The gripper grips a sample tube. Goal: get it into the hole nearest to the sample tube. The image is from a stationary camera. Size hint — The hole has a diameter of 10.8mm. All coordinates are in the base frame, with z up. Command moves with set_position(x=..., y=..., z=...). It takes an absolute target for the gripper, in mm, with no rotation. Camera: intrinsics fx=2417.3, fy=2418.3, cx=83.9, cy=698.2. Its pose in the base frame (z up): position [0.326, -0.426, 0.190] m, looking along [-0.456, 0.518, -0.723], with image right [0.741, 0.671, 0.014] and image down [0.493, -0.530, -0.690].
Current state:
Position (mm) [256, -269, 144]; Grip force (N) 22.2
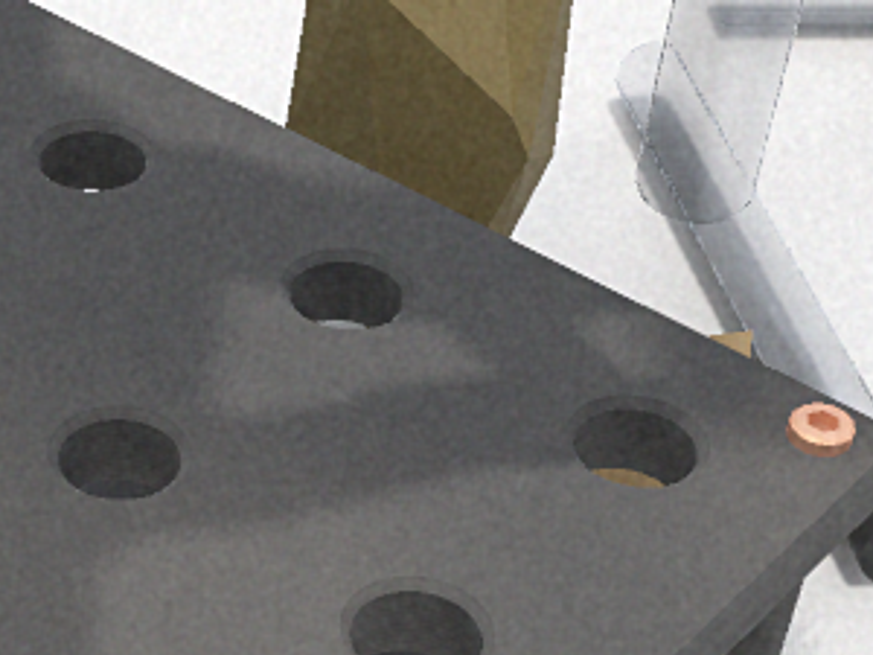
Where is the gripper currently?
[256, -269, 144]
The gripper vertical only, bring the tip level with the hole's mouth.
set_position(x=256, y=-269, z=118)
